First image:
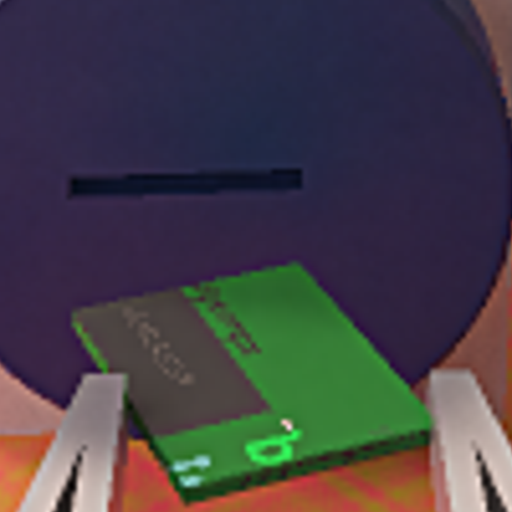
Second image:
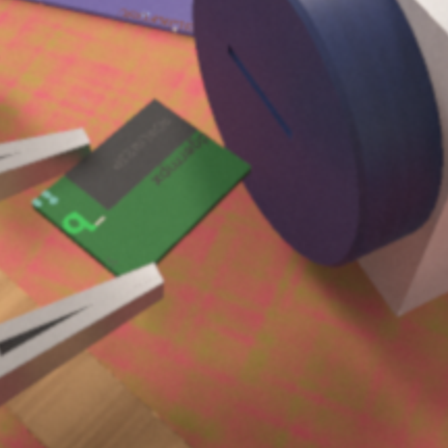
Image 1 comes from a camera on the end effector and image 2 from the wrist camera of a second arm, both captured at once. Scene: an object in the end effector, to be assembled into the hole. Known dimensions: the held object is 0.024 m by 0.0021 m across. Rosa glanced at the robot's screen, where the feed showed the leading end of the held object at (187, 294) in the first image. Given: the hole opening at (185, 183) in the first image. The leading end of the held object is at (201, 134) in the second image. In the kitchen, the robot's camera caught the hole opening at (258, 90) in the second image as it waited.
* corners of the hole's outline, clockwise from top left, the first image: (67, 177), (302, 169), (303, 190), (70, 198)
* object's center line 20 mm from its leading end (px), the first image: (263, 395)
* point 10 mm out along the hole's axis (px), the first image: (181, 229)
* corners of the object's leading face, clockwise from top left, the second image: (154, 97), (252, 166), (251, 172), (155, 104)
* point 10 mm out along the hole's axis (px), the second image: (210, 108)
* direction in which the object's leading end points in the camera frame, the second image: [0.65, -0.59, 0.48]
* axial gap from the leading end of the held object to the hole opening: 11.8 mm
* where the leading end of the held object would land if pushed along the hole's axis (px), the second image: (256, 112)
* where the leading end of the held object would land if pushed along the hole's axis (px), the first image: (191, 237)
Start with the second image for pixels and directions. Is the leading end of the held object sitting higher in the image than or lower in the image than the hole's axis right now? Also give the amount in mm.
3.9 mm lower
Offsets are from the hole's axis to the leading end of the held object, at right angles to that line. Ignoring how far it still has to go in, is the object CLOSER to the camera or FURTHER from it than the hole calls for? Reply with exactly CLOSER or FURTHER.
FURTHER
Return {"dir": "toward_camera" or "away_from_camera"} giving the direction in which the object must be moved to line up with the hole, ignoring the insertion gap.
{"dir": "toward_camera"}
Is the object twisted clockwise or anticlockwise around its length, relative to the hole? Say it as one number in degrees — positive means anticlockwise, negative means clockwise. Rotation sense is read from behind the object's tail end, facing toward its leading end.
-1.6
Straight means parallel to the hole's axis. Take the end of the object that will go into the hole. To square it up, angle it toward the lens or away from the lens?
Toward the lens
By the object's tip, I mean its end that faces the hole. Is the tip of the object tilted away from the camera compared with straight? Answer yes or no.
yes
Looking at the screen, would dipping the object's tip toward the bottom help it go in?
Yes
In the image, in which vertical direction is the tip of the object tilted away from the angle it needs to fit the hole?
Up
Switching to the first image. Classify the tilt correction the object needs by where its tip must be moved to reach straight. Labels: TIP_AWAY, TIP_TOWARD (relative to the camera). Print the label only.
TIP_TOWARD
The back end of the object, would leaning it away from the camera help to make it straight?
Yes
